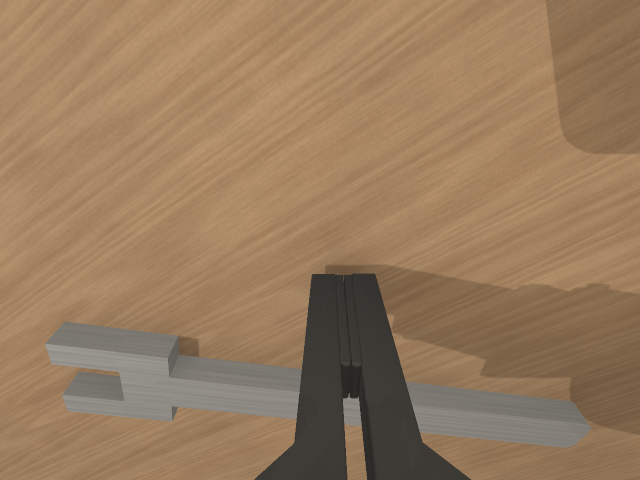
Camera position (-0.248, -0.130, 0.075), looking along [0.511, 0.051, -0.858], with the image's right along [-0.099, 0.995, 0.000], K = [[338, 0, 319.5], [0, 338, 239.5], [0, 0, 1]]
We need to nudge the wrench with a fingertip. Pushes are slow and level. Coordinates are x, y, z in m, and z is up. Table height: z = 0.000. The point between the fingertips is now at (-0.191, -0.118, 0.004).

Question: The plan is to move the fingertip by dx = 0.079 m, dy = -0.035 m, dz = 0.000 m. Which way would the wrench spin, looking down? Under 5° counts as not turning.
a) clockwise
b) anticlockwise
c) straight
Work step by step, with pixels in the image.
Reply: The push goes from (342, 291) to (224, 445).
In the image, it goes mostly down.
The center of mass is at (314, 396).
The push's line passes left of the center of mass.
Pushing down, left of the center of mass, turns it counterclockwise.
Answer: b

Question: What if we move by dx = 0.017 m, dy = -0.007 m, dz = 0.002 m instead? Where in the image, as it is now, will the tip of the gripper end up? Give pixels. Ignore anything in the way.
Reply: (312, 338)

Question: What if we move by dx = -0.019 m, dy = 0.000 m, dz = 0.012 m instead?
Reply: (358, 256)
